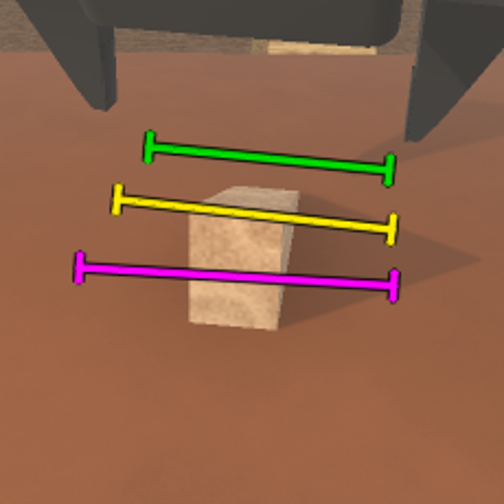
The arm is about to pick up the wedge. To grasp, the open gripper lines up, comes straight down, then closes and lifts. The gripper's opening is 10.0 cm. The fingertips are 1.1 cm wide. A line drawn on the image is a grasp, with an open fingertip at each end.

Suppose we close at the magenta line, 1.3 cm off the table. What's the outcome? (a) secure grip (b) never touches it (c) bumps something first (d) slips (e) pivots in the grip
a
